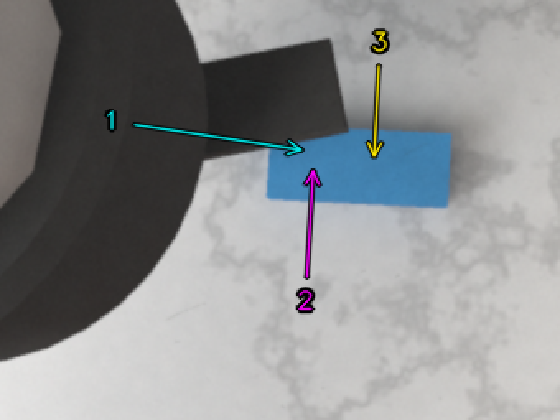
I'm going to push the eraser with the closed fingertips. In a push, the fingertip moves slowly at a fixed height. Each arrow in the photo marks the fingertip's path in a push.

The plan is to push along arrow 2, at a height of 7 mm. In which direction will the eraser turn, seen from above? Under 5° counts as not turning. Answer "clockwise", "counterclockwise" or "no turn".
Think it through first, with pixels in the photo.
The push goes from (306, 277) to (313, 171).
In the photo, it goes mostly up.
The center of mass is at (359, 167).
The push's line passes left of the center of mass.
Pushing up, left of the center of mass, turns it clockwise.
Answer: clockwise
